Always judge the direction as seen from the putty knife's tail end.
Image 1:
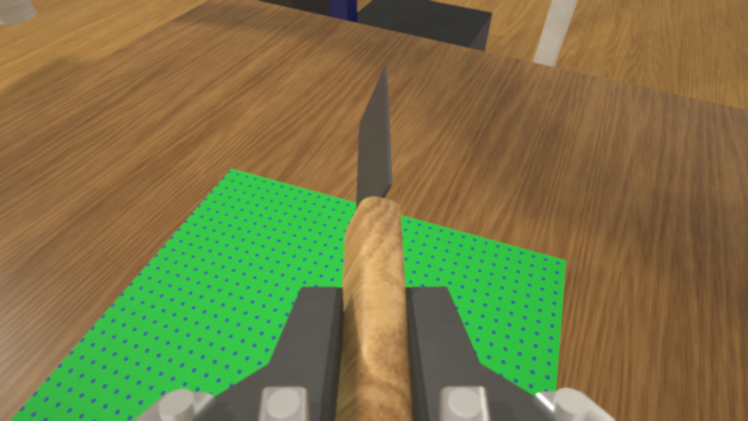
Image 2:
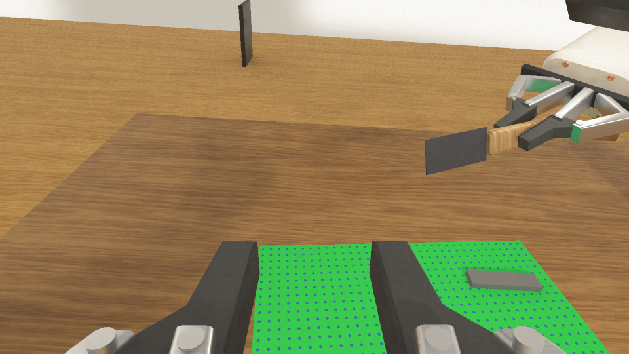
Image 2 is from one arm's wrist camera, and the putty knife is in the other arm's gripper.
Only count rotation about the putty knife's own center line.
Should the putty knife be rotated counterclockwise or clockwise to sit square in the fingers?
counterclockwise
